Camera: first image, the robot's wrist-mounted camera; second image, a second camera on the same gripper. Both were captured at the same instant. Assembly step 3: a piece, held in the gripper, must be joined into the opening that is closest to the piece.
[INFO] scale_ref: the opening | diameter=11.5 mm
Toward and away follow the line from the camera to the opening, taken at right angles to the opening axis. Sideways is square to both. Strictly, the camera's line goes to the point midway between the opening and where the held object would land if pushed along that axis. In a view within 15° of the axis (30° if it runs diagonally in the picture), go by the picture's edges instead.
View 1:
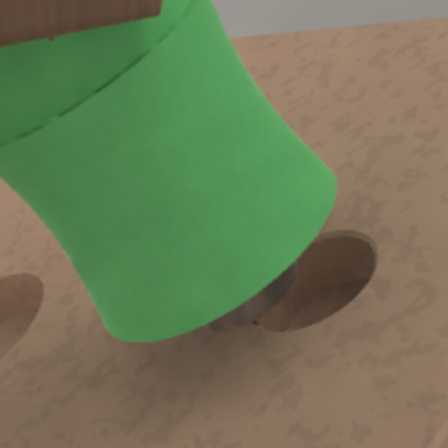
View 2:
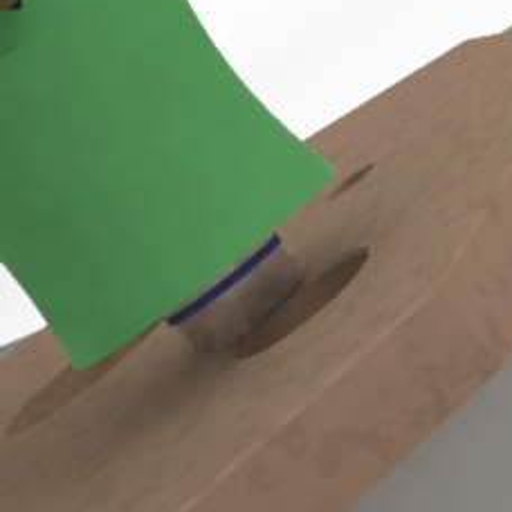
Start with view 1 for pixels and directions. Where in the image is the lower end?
(249,292)

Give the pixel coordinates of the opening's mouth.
(310,279)

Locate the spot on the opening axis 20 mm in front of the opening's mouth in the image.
(187,92)

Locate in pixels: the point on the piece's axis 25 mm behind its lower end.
(84,62)

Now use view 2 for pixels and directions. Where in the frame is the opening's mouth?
(303,301)

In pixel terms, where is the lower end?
(255,315)

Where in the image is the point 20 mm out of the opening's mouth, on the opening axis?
(123,94)

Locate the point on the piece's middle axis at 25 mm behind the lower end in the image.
(35,62)

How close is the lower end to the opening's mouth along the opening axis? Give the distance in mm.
0.5 mm

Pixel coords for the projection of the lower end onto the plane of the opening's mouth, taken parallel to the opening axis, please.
(260,320)

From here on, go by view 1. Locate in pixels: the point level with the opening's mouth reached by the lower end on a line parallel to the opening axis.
(252,296)

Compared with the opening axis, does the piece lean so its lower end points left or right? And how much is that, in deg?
Right, 1°

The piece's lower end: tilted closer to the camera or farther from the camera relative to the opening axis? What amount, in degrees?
Closer, 4°

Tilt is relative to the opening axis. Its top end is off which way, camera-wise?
Away from the camera.

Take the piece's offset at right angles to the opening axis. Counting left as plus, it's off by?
4.9 mm

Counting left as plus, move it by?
-4.9 mm

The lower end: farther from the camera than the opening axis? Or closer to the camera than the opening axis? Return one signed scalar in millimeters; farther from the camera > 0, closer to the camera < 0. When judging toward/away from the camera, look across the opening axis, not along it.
2.7

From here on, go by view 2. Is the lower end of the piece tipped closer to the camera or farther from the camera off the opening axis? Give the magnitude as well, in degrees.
Closer, 4°

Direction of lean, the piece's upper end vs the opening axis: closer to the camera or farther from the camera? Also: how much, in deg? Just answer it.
Farther, 4°
